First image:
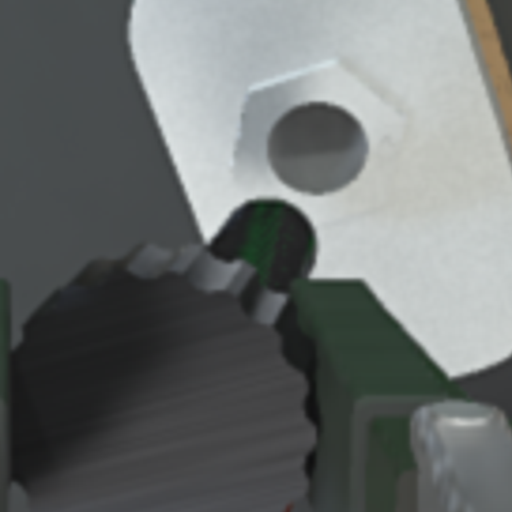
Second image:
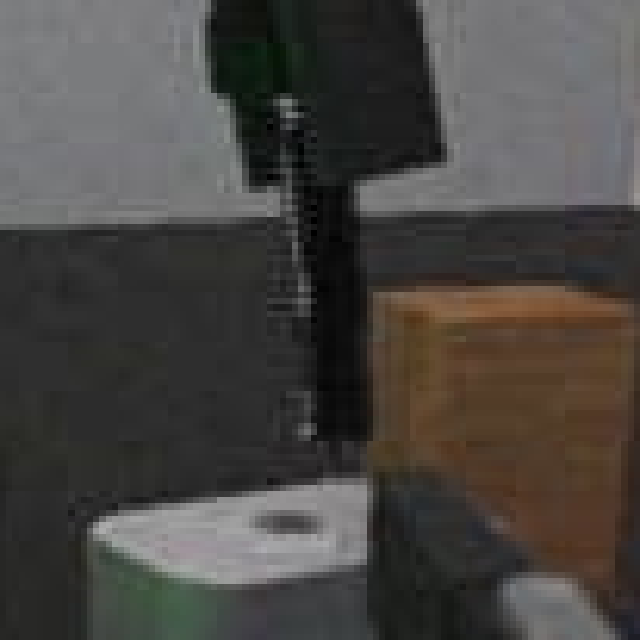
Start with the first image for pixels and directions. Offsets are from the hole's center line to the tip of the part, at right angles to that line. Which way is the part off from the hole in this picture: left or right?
left
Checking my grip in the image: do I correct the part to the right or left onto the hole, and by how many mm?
Right, 5.7 mm
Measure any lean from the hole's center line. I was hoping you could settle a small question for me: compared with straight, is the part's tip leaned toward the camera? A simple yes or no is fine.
No
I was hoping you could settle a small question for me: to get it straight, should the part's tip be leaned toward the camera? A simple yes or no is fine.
Yes
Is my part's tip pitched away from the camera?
Yes.
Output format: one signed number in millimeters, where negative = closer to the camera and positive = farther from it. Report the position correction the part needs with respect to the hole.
-5.6
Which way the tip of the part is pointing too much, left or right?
It points too much to the right.
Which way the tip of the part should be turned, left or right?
It should be turned to the left.
